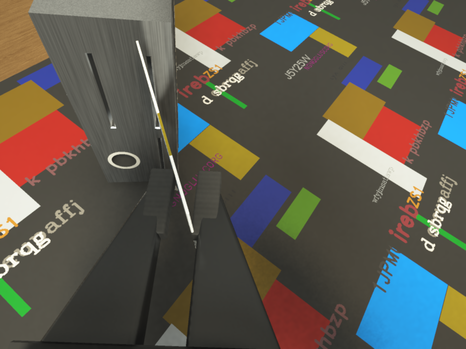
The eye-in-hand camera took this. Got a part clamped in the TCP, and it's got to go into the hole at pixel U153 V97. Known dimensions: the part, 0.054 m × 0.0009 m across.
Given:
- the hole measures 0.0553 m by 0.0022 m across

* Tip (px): [149, 86]
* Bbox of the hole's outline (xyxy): [146, 57, 159, 127]
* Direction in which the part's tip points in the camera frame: [-0.33, -0.83, 0.44]
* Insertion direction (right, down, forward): [-0.11, -0.86, 0.50]
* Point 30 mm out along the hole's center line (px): [151, 137]
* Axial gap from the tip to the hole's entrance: 9 mm
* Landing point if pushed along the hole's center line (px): [150, 74]

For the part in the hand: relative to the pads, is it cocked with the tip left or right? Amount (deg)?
Left, 21°

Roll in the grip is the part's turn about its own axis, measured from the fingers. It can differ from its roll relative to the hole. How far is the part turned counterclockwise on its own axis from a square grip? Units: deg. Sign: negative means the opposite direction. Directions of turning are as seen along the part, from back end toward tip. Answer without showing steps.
-1

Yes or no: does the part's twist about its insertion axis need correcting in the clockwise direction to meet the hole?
Yes

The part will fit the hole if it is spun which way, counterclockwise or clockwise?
clockwise

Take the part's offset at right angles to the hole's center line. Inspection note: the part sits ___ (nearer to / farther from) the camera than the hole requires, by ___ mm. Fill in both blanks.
Nearer to, 17 mm

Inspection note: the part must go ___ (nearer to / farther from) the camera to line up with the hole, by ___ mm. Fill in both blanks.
Farther from, 17 mm

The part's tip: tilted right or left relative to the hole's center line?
Left

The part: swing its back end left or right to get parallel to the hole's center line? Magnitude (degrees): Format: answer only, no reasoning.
Left, 13°

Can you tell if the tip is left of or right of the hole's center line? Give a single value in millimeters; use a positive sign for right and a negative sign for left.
-2
